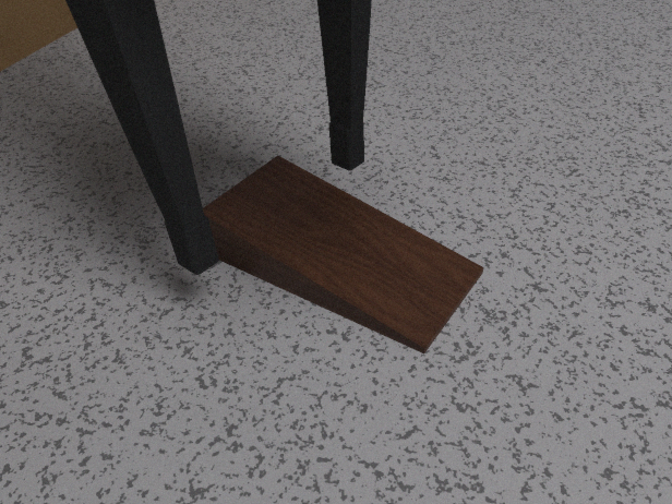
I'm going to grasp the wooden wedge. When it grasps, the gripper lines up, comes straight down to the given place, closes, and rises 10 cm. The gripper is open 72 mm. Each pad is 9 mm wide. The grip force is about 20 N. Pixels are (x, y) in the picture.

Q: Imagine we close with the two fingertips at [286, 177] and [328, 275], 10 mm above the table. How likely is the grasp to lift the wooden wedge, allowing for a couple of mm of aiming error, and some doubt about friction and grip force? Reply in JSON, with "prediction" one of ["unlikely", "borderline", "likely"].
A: {"prediction": "unlikely"}
